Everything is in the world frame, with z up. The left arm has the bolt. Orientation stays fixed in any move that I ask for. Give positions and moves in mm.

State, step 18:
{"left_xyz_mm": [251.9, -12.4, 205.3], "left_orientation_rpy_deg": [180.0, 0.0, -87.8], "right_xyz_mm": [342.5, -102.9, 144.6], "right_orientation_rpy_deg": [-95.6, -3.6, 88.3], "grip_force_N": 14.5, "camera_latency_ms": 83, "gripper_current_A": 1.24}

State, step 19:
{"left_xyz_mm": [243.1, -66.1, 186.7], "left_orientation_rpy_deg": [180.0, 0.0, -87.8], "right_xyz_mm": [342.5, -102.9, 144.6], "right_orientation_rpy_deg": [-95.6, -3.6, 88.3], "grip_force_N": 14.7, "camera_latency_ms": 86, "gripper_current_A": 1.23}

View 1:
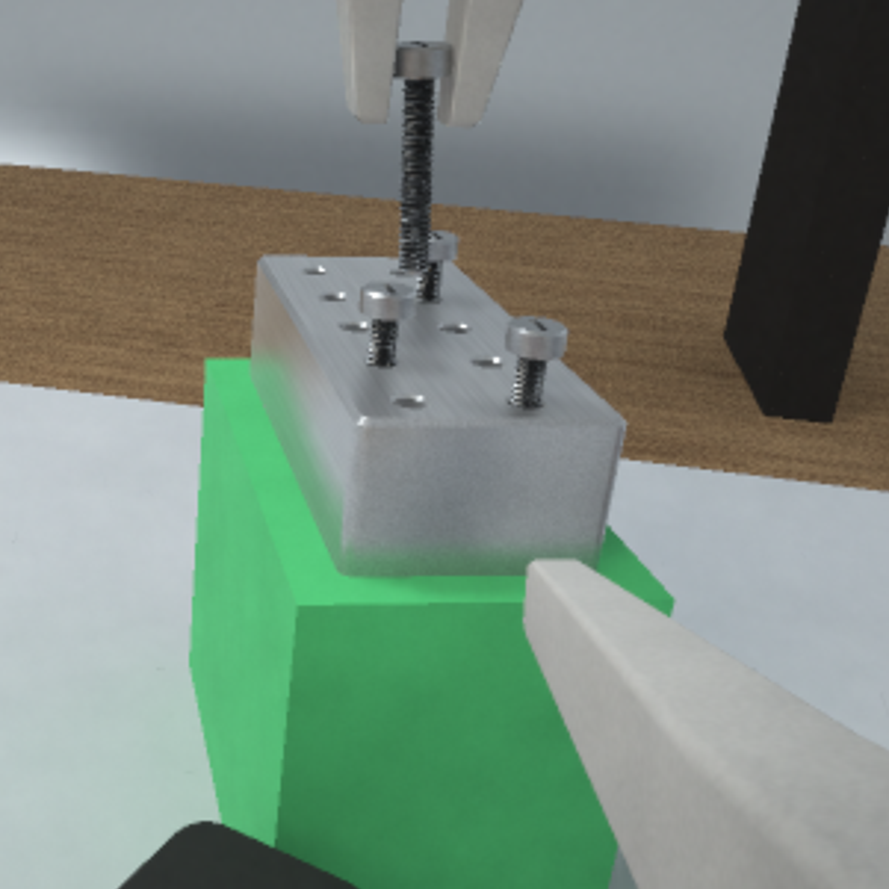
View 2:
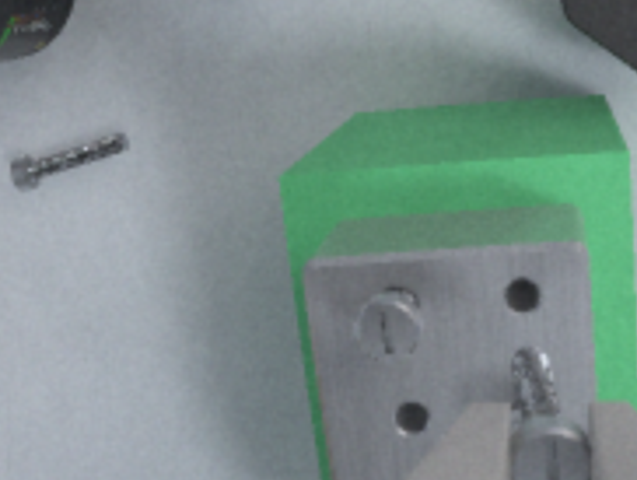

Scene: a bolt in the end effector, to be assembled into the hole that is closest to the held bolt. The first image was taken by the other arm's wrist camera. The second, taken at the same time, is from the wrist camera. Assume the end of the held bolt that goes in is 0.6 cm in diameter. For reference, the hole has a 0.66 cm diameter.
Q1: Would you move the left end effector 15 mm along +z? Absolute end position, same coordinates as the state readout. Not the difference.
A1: [243.1, -66.1, 201.7]
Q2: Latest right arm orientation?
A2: [-95.6, -3.6, 88.3]
